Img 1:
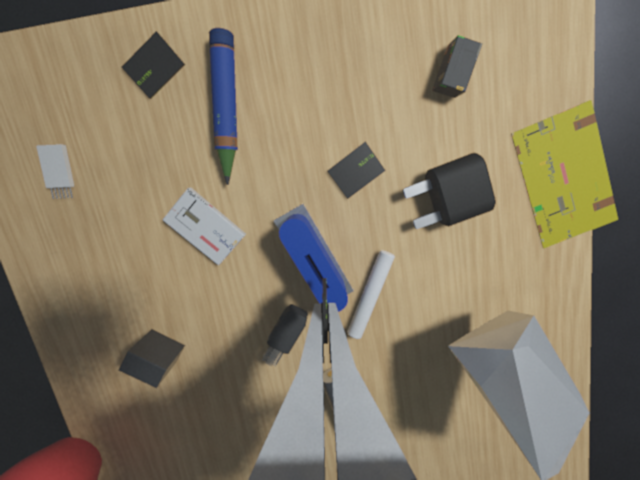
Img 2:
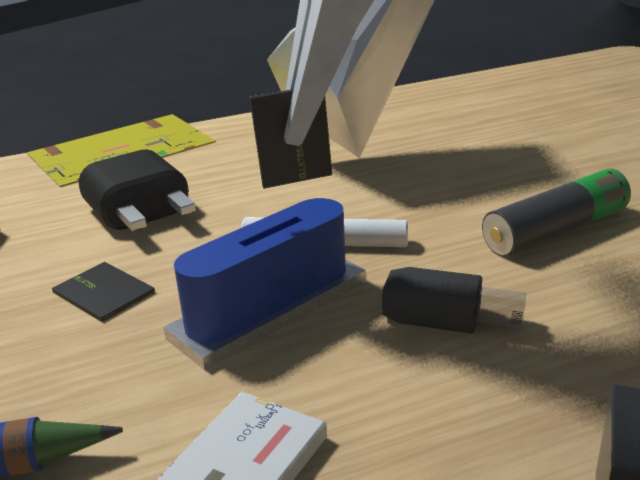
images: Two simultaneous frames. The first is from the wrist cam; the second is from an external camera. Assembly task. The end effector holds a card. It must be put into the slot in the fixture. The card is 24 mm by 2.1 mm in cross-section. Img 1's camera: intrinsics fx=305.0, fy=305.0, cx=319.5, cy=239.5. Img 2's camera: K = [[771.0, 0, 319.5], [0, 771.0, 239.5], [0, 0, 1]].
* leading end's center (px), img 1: (325, 297)
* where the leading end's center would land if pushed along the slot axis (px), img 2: (300, 219)
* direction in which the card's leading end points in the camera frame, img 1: [0.02, -0.16, 0.99]

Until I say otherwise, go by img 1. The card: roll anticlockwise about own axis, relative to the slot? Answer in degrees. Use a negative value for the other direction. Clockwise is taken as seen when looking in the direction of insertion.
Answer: -27.6

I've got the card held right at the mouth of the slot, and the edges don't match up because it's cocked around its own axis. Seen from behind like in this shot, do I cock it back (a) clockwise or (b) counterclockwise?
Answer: b
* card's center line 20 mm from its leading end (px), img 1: (325, 311)
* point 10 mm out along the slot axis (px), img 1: (316, 277)
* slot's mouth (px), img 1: (316, 272)
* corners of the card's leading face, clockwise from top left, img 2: (262, 186), (331, 172), (332, 175), (263, 189)
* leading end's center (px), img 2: (297, 181)
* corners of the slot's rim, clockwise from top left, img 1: (304, 256), (309, 253), (329, 287), (324, 290)
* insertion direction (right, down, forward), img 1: [-0.01, -0.21, 0.98]

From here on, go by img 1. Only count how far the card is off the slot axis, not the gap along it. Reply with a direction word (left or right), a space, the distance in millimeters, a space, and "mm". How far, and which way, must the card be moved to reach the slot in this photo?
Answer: left 5 mm
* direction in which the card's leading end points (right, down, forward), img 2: [0.09, 0.85, 0.52]

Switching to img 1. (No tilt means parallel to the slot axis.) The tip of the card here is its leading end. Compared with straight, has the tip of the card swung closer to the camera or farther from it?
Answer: farther

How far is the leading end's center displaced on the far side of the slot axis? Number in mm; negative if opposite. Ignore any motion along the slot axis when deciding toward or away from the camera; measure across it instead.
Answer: +11
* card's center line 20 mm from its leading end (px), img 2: (291, 126)
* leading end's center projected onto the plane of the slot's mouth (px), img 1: (324, 288)
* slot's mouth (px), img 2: (272, 230)

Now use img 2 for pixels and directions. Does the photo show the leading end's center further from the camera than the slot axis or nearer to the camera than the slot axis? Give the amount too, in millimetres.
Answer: 6 mm further

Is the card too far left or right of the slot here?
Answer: right

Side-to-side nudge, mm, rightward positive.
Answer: -10 mm

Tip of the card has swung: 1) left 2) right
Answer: 2

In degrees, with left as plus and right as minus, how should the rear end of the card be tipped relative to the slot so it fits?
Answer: -2.6°
